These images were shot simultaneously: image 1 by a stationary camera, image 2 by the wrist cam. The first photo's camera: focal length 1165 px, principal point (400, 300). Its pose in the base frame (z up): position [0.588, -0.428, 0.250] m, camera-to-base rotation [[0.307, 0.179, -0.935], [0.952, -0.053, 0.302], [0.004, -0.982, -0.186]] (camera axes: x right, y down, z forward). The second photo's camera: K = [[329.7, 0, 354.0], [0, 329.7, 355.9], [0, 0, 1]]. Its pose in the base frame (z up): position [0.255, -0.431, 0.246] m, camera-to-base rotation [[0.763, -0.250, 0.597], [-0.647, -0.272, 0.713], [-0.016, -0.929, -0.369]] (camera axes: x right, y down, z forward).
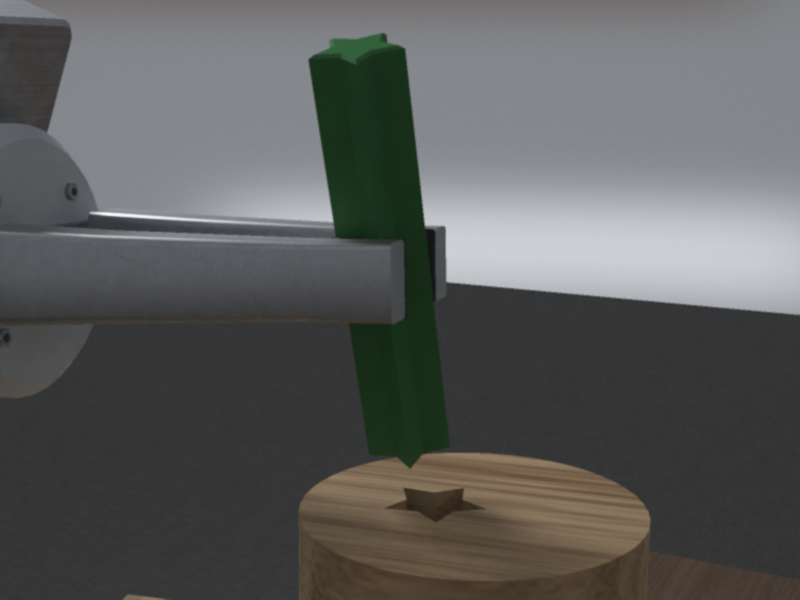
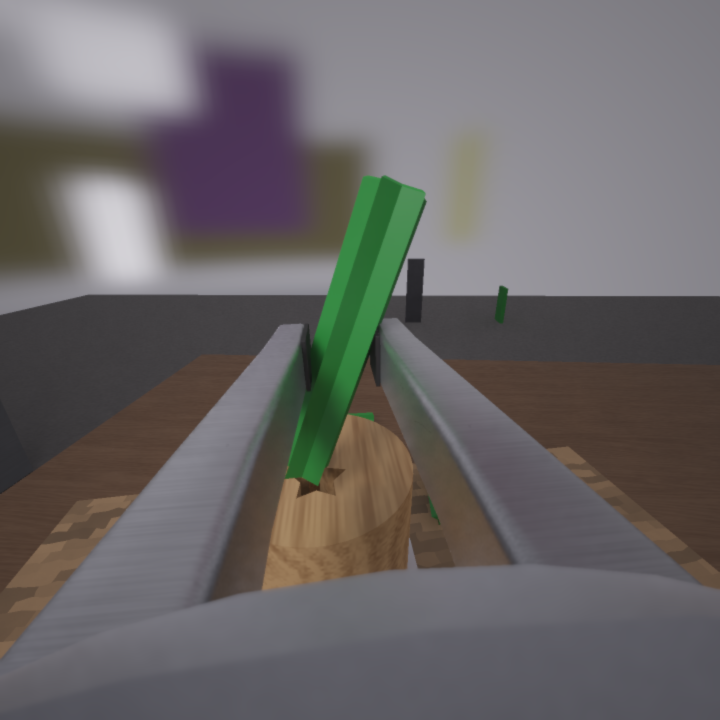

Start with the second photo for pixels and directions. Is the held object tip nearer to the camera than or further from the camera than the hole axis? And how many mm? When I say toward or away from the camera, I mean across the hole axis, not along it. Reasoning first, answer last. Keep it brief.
The second photo: bottom at (302, 467), hole at (316, 477)
The first photo: bottom at (409, 445), hole at (434, 502)
Let g be the gap along the axis, d the offset away from the second photo's camera, and s the offset to the right in the second photo
s ≈ -5.7 mm
In the second photo it looks 4.5 mm out along the axis: 0.75 g + 0.66 d + 0.02 s = 4.5
In the first photo it looks -6.8 mm across the axis (right is positive): 0.98 d - 0.18 s = -6.8
Solving: g = 13.2 mm, d = -8.0 mm
So: 8.0 mm nearer

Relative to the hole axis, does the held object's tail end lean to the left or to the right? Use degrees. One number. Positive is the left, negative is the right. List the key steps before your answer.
Bottom at (302, 467)
50 mm back along its center line: (339, 359)
If it were straight, that would be at (292, 353)
The difference has a component of 46.5 px to the right
At about 2.84 px/mm, that's 46.5 / 2.84 = 16.4 mm
Its tail end leans asin(16.4 / 50) = 19° that way, so its bottom points to the left
So: -19

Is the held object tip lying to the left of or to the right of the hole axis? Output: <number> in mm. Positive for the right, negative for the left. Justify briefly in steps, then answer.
Bottom at (302, 467), hole at (316, 477)
Gap along the axis ≈ 13.1 mm
Pushed straight in, it lands at (304, 492)
Its miss has a component of 13.3 px to the left
Scale that way ≈ 2.33 px/mm
Offset = 13.3 / 2.33 = 5.7 mm
So: -5.7

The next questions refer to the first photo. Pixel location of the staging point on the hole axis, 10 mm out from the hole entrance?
(435, 466)

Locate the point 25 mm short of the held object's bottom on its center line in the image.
(398, 366)

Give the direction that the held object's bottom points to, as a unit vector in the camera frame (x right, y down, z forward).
[0.11, 0.87, 0.48]

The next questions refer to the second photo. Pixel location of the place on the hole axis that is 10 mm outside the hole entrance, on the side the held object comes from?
(315, 459)

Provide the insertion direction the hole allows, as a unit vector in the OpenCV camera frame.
[0.02, 0.93, 0.37]

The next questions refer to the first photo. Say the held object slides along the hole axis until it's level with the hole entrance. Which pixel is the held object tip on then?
(409, 492)

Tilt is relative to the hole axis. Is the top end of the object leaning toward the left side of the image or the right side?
Left side

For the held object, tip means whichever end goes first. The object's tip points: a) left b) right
b
